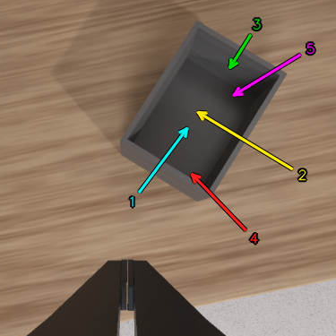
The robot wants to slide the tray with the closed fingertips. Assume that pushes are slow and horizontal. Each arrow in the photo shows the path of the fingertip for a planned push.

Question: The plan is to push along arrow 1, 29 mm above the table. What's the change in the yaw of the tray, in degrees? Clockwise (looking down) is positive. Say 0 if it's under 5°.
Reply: 0
